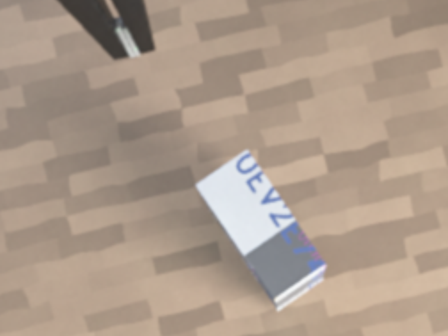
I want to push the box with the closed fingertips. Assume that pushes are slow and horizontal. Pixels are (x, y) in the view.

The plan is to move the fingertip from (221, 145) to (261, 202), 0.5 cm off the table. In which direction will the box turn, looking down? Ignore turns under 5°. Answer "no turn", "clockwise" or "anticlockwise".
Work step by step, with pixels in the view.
In the view, it goes mostly down.
The center of mass is at (263, 235). Projected to the push's height, it's at (265, 243).
The push's line passes right of the center of mass.
Pushing down, right of the center of mass, turns it clockwise.
Answer: clockwise
